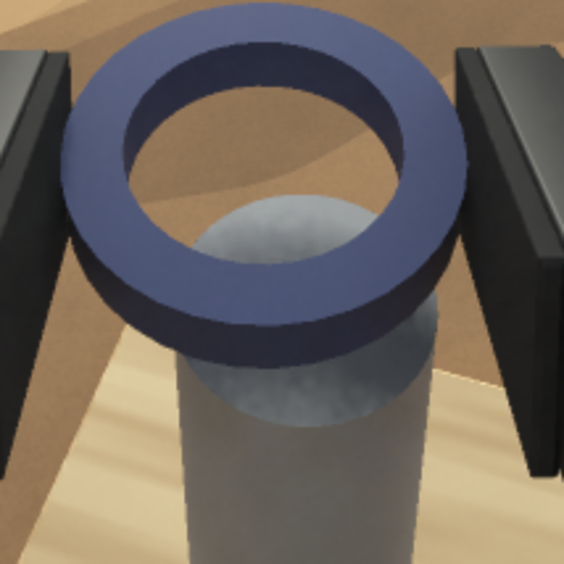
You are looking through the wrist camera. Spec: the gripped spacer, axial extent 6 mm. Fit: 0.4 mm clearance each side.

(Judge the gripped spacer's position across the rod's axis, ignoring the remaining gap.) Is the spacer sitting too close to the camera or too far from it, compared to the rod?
Too far
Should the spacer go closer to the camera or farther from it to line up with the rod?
Closer
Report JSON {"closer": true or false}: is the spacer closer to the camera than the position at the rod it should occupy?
{"closer": false}
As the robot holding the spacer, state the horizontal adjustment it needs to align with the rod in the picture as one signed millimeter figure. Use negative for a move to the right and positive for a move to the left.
-3.5 mm
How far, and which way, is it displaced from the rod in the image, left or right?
3.5 mm left
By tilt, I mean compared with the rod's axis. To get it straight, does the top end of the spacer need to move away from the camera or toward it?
Away
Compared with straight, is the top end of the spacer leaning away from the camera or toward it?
Toward
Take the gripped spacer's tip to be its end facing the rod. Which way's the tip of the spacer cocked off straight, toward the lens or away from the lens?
Away
